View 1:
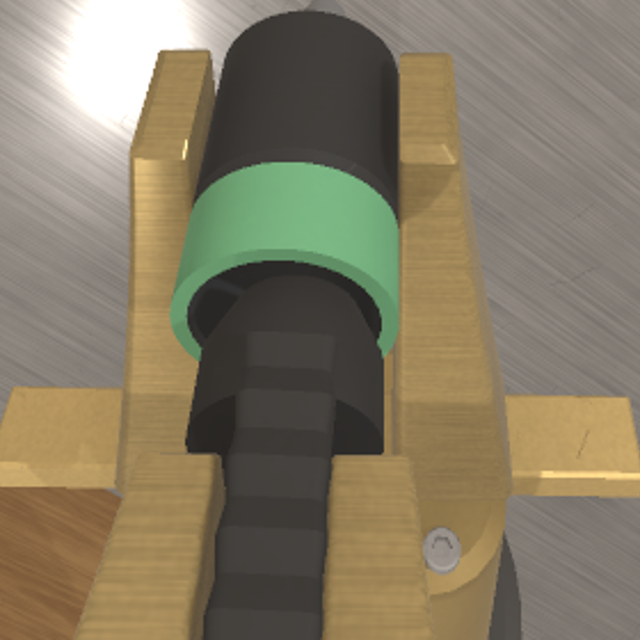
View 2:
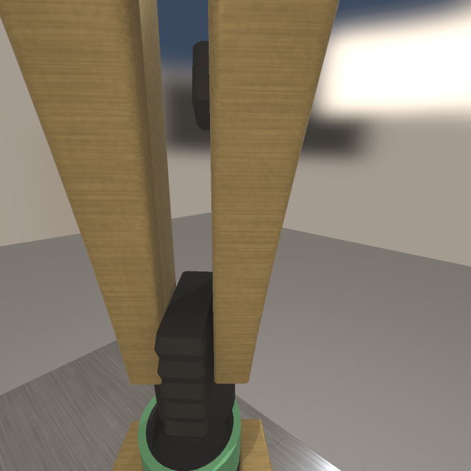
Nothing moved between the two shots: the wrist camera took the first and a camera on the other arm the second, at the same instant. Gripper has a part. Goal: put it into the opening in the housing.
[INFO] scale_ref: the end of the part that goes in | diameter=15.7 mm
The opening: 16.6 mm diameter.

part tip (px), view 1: (297, 315)

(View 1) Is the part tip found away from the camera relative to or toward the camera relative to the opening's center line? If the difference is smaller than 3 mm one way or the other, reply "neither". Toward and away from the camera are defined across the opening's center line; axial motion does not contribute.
neither

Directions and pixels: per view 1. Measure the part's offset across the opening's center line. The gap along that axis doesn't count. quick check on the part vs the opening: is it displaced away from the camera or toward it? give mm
toward the camera, 1.9 mm
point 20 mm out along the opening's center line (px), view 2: (184, 347)
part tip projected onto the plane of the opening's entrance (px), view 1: (297, 310)
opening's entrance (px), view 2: (190, 420)
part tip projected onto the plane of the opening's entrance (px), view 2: (197, 412)

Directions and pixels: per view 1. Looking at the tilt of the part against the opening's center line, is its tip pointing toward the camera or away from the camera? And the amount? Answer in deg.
away, 0.9°
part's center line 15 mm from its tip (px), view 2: (194, 357)
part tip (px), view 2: (197, 410)
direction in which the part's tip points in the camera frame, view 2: [-0.01, 0.92, 0.39]
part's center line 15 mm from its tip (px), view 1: (279, 499)
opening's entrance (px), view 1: (284, 322)
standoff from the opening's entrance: 0.5 mm
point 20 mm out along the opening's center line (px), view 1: (256, 582)

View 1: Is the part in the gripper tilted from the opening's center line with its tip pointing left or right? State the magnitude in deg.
right, 0.1°
